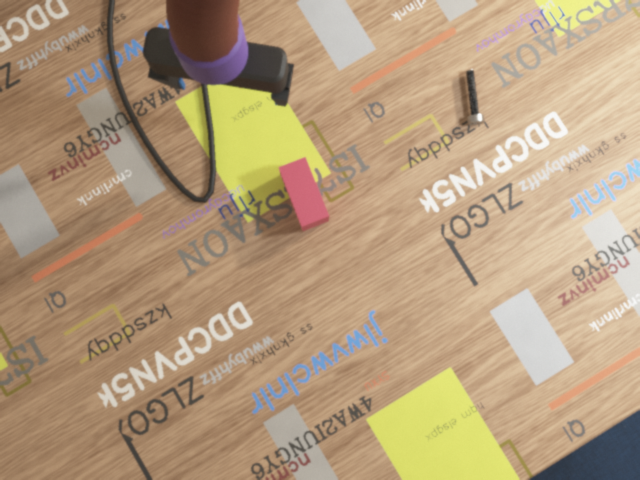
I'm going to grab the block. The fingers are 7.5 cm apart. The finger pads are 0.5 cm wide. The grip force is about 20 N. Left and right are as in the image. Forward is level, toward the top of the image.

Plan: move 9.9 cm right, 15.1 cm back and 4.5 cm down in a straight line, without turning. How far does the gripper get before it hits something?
All the way
